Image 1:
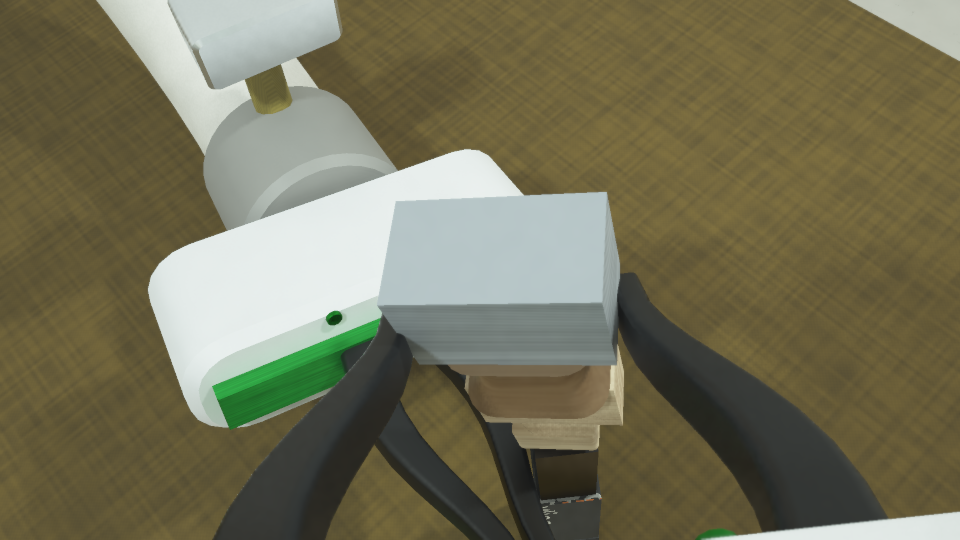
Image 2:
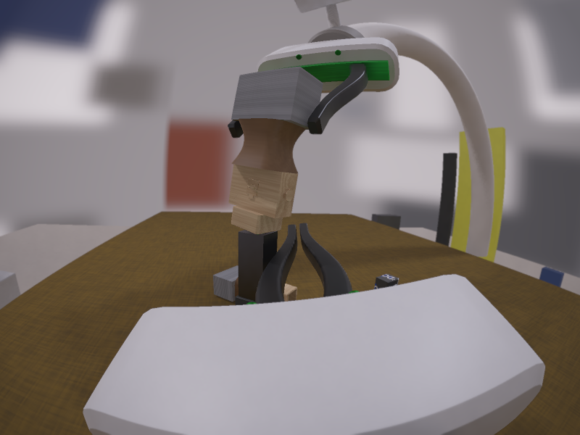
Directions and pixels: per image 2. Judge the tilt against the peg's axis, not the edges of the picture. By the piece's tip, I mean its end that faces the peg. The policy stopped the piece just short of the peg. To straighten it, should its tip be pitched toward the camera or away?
Its tip should be pitched toward the camera.
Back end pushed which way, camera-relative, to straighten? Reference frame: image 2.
Away from the camera.
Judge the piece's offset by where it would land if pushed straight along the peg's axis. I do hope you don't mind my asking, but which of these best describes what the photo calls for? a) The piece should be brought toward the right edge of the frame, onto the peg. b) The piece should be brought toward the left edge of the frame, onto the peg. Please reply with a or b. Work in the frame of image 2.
a
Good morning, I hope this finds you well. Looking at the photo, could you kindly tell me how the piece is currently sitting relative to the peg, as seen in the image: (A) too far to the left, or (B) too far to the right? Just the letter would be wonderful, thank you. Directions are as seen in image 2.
A
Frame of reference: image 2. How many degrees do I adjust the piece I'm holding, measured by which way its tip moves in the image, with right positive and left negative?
6°
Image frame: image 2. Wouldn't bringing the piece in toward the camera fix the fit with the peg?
No
